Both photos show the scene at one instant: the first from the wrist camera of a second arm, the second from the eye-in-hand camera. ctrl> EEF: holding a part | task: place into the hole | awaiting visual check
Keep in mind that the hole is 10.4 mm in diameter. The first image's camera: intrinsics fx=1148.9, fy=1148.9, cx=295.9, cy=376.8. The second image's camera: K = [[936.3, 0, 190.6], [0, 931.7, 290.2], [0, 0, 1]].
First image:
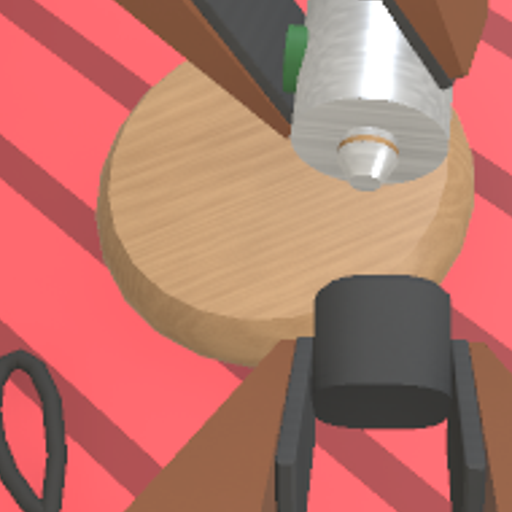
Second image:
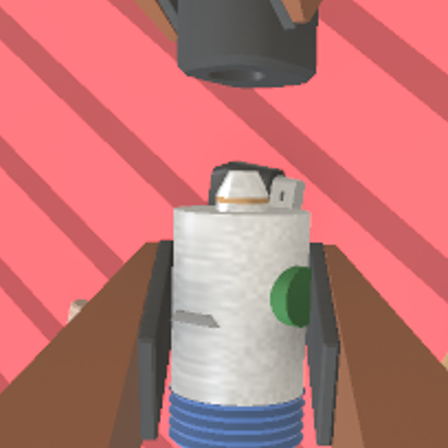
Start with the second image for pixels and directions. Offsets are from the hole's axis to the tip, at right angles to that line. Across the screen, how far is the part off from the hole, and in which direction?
2 mm to the right
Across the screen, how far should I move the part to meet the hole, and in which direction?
2 mm to the left
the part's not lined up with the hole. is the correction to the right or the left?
to the left
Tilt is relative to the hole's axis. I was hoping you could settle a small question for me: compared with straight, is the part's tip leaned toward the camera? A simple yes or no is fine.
Yes
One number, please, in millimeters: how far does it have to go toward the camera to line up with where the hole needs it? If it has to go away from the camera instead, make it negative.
-4 mm
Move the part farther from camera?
Yes
